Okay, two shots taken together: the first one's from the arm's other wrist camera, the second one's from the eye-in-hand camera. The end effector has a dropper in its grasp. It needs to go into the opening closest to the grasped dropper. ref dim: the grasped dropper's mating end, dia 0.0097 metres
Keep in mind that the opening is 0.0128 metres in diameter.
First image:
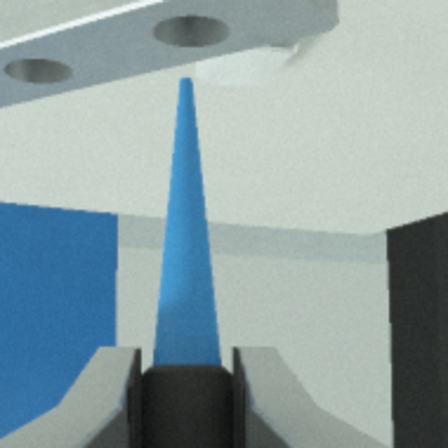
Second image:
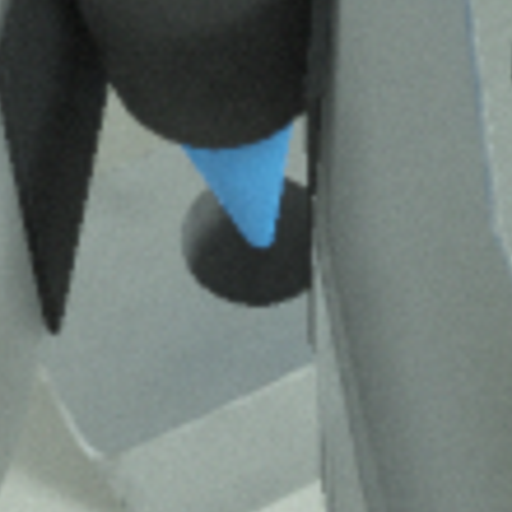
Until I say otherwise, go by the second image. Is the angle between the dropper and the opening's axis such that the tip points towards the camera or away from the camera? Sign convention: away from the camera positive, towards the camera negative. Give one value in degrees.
4
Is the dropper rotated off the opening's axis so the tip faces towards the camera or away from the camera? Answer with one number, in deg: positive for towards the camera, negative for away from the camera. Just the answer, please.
-4
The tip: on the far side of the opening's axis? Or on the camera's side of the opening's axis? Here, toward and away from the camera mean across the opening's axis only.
Camera's side
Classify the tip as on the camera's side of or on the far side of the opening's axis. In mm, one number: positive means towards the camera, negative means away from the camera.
3
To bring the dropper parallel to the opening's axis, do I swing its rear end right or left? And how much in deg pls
1 degree right
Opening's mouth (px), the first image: (191, 32)
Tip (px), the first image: (186, 79)
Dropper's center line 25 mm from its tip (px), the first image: (186, 238)
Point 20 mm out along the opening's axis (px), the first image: (191, 152)
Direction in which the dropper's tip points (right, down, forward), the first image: [0.00, -0.93, 0.37]
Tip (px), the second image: (260, 236)
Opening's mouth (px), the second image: (257, 238)
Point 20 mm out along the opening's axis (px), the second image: (244, 157)
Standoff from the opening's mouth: 9 mm
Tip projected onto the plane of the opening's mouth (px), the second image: (265, 269)
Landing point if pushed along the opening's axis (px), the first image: (186, 25)
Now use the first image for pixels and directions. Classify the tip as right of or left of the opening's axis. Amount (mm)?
1 mm left
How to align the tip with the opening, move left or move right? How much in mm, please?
1 mm right
